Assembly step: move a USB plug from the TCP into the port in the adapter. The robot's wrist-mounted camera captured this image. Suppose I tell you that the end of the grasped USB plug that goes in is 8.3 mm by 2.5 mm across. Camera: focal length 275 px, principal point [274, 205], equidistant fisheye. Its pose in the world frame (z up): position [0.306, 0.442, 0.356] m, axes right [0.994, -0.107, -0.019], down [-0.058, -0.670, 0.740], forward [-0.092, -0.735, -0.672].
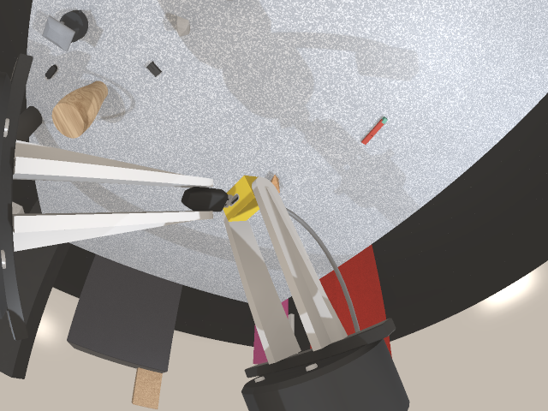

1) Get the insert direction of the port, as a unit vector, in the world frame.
[0.53, -0.65, -0.55]
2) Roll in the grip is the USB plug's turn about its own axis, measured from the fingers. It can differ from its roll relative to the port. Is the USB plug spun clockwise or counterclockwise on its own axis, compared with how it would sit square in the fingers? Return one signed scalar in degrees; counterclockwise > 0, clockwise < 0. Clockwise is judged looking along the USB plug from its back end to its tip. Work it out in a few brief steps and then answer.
Across its tip, its midline runs from [226, 207] to [232, 195]
Square in the fingers, that would run from [229, 208] to [229, 194]
So it's rolled about 31° clockwise
Final answer: -31
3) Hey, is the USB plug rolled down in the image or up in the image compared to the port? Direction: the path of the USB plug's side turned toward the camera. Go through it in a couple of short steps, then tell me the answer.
Across its tip, its midline runs from [226, 207] to [232, 195]
Matched to the port, that would run from [225, 205] to [233, 197]
So it's rolled about 26° up in the image
Final answer: up
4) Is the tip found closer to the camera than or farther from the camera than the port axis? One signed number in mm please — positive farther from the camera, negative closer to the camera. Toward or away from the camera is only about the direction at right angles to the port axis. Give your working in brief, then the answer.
Tip at [229, 201], port at [233, 200]
Gap along the axis ≈ 2.1 mm
Pushed straight in, it lands at [232, 201]
Its miss has a component of 1.7 px farther from the camera
Scale that way ≈ 1.17 px/mm
Offset = 1.7 / 1.17 = 1.5 mm
Final answer: 1.5
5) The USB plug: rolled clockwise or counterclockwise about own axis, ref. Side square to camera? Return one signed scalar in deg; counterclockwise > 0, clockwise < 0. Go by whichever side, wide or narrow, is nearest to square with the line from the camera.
-27
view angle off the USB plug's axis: 43°
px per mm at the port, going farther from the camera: 1.2
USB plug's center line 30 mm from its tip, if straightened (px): [187, 200]
